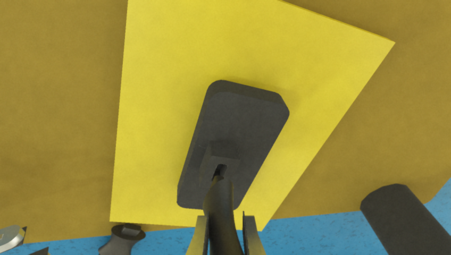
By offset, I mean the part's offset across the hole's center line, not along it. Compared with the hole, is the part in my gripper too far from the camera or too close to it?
It's too close to the camera.

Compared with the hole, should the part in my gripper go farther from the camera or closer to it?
It should go farther from the camera.

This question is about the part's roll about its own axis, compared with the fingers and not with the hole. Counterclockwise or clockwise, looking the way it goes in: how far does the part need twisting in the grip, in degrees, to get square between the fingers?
counterclockwise, 18 degrees

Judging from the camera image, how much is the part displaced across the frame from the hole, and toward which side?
3 mm toward the left
